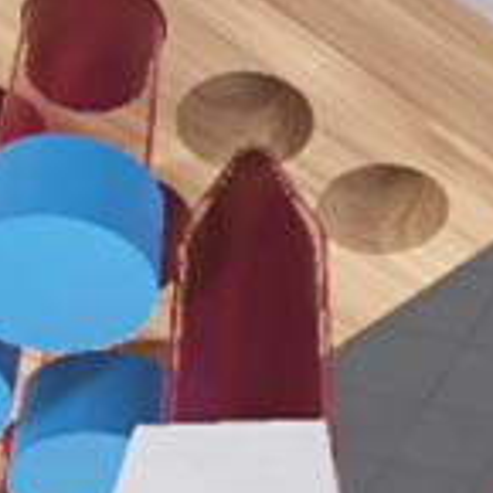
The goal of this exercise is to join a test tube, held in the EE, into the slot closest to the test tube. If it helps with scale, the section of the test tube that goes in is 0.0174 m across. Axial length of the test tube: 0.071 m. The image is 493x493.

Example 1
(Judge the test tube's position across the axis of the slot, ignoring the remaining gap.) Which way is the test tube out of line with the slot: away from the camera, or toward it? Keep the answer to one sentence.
It is out of line toward the camera.
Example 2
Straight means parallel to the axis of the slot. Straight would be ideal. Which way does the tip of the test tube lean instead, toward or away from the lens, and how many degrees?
Away from the lens, 5.2°
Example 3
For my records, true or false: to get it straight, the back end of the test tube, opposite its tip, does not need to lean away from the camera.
False
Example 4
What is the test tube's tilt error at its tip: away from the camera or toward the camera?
The tip is off by 5.2° away from the camera.
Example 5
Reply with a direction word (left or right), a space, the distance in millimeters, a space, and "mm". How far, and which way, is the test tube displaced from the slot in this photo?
right 1.2 mm
